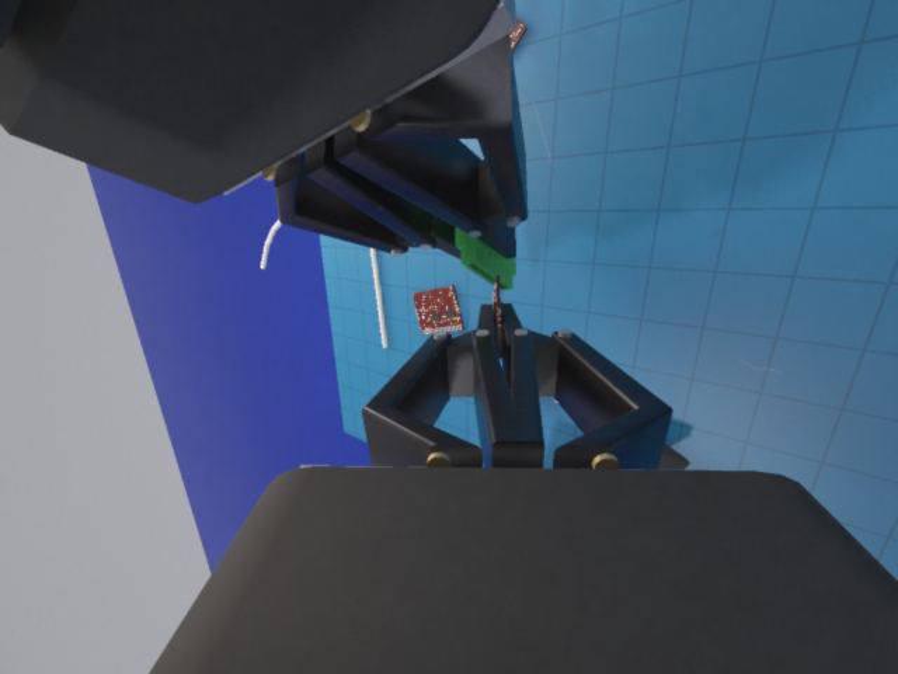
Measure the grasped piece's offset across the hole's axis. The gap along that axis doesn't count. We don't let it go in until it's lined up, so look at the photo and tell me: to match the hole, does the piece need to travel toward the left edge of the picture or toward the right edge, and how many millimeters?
Toward the left edge, 2.5 mm

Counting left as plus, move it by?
2.5 mm
